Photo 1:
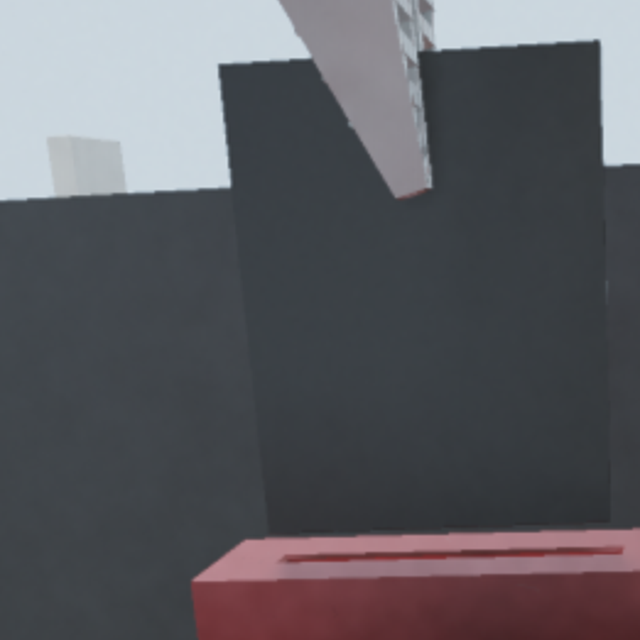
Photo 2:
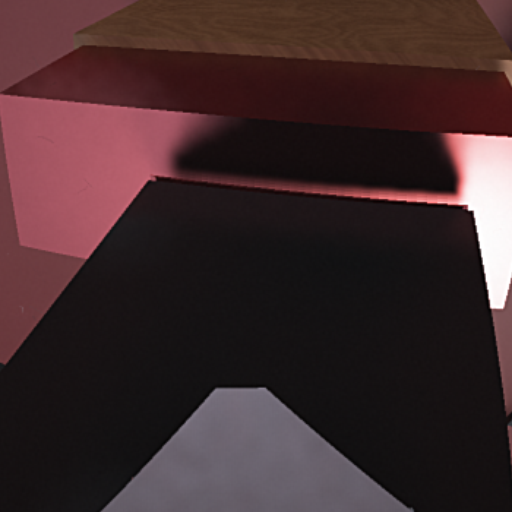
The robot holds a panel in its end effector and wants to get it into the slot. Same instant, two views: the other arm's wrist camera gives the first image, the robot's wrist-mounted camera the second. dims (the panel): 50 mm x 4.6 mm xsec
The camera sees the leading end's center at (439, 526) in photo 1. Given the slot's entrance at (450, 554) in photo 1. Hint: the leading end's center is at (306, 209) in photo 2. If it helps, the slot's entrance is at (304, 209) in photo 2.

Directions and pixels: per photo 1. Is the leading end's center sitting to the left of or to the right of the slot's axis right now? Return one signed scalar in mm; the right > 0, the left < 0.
-1.2
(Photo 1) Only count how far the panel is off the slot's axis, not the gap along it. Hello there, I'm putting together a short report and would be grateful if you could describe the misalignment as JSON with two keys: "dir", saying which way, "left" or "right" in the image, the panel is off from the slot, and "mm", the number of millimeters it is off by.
{"dir": "left", "mm": 1.2}
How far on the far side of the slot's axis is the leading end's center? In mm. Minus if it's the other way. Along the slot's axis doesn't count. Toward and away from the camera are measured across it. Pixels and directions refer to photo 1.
-2.5
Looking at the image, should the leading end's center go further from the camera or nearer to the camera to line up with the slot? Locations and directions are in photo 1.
further
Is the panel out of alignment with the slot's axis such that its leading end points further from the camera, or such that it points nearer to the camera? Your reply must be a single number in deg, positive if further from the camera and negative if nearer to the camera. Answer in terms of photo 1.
-1
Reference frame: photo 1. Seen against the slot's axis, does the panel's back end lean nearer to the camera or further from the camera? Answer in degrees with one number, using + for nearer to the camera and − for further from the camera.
-1
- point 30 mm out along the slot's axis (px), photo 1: (437, 343)
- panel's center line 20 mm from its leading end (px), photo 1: (430, 383)
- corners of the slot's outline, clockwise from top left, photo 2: (154, 178), (463, 208), (459, 235), (155, 204)
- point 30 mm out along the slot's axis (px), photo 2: (267, 327)
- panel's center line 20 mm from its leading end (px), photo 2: (284, 288)
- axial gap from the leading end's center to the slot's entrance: 4.7 mm
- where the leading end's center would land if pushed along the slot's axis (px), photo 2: (310, 195)
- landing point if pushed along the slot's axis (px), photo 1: (441, 558)
